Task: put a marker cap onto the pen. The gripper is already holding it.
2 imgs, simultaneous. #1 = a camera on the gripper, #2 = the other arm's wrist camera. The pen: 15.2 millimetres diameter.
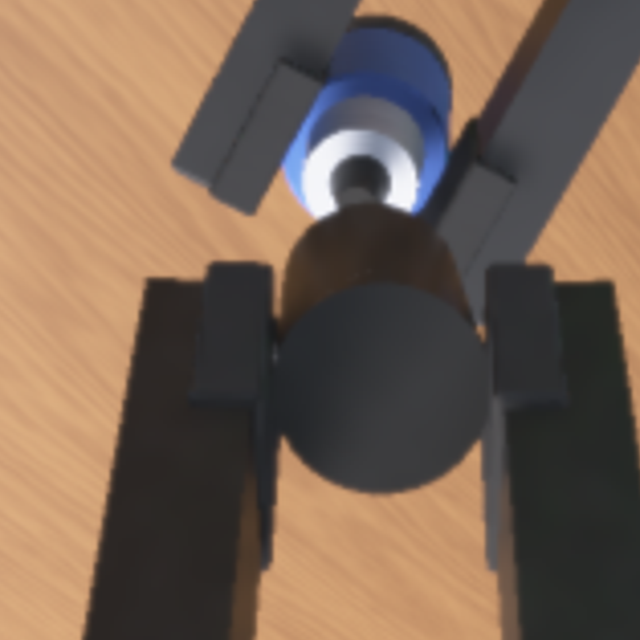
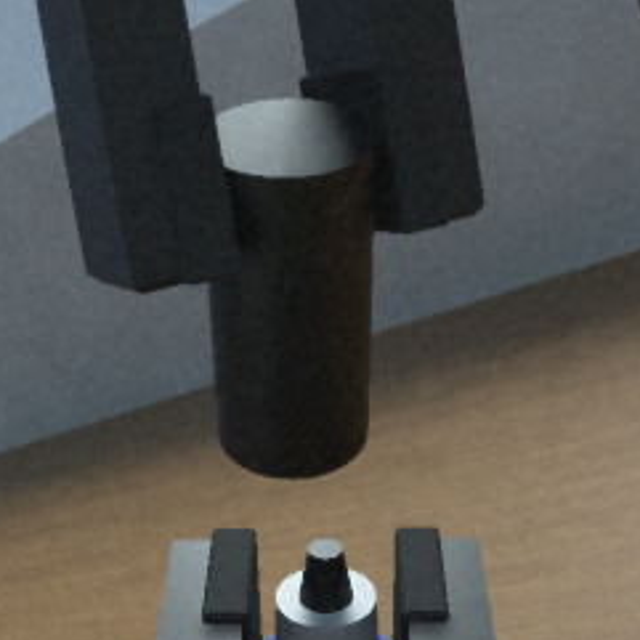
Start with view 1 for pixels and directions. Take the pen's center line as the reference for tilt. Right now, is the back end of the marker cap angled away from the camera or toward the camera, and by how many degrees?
Toward the camera, 9.5 degrees

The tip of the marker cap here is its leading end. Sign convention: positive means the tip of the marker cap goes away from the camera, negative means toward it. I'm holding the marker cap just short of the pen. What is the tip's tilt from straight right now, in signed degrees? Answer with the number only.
9.5

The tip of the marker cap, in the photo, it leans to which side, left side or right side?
left

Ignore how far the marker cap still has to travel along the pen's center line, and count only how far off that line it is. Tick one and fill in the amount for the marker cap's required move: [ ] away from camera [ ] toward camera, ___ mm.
Toward camera, 3.3 mm

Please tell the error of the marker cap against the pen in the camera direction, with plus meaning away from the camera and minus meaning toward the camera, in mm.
+3.3 mm

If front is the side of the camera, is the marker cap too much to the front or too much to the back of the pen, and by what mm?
Too much to the back, 3.3 mm.

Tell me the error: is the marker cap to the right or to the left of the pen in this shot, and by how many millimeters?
To the right, 3.0 millimeters

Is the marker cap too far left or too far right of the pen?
right

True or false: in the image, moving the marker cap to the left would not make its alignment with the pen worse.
True
